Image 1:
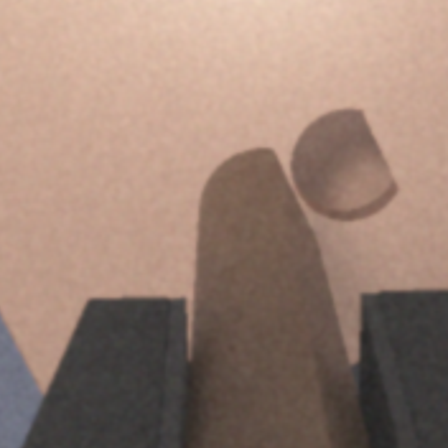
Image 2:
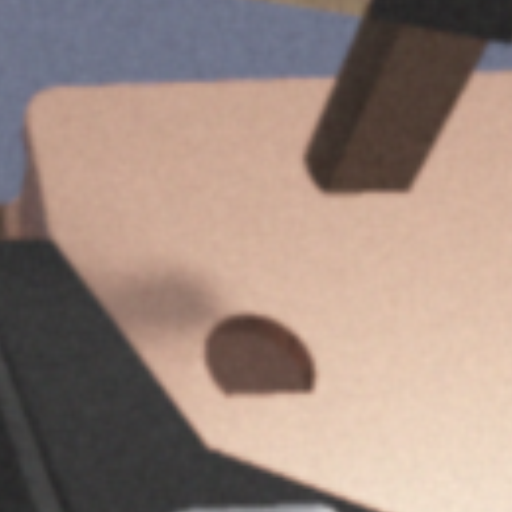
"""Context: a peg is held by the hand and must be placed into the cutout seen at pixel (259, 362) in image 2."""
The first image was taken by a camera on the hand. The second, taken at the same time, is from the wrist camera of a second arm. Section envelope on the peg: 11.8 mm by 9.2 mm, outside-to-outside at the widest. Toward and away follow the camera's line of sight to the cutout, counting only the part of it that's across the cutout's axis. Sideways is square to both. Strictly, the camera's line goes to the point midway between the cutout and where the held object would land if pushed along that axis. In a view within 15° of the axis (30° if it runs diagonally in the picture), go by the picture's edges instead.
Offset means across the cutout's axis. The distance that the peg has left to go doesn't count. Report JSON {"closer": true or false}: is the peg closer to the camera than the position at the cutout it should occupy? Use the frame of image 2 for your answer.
{"closer": false}

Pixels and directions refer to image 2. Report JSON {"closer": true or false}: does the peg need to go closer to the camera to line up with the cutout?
{"closer": true}

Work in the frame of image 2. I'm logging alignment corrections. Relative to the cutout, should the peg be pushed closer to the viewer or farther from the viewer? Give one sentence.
It should be pushed closer to the viewer.
